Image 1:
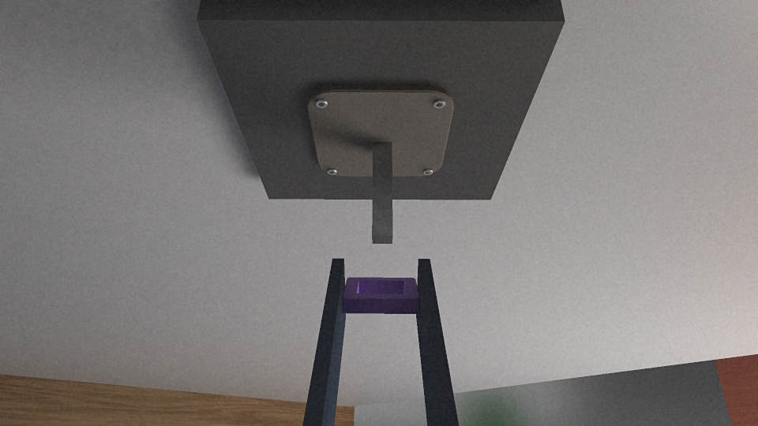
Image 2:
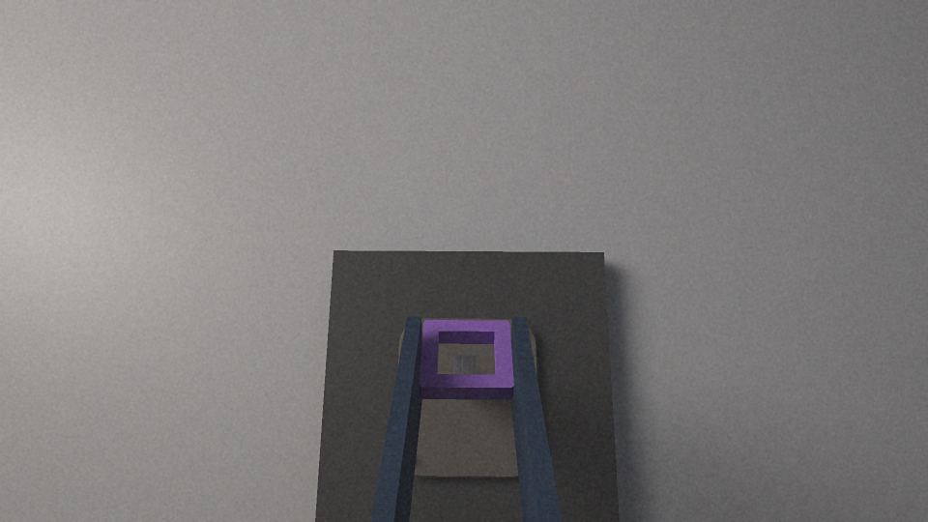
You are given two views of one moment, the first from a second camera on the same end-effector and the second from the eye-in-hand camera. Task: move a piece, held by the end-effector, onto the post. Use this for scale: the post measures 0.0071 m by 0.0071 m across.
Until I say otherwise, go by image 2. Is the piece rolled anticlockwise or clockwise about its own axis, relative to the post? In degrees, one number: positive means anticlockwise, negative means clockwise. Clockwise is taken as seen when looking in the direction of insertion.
0

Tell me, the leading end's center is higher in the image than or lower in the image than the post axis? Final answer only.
Lower

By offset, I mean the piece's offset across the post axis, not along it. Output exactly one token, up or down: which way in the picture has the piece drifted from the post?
down

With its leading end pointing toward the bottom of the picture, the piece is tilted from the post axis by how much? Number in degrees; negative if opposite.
34
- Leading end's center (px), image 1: (381, 286)
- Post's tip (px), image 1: (382, 239)
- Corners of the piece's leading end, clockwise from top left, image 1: (347, 276), (415, 277), (420, 298), (341, 297)
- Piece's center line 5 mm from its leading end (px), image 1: (381, 301)
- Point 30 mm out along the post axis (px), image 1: (382, 325)
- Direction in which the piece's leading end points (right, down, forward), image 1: [0.01, -0.99, -0.14]
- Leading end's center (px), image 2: (466, 364)
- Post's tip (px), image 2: (465, 367)
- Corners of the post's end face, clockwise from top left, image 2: (453, 355), (477, 355), (477, 379), (453, 379)
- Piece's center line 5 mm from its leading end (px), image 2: (466, 352)
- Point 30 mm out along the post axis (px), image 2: (465, 352)
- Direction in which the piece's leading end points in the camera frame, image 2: [-0.01, 0.77, 0.63]
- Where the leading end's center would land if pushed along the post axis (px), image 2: (466, 372)
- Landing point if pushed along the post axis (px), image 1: (381, 238)

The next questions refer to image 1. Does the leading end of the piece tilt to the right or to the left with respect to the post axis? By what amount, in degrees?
0°

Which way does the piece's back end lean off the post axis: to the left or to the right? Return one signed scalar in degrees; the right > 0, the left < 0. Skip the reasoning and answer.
0

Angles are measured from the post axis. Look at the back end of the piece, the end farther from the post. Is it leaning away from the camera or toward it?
Away
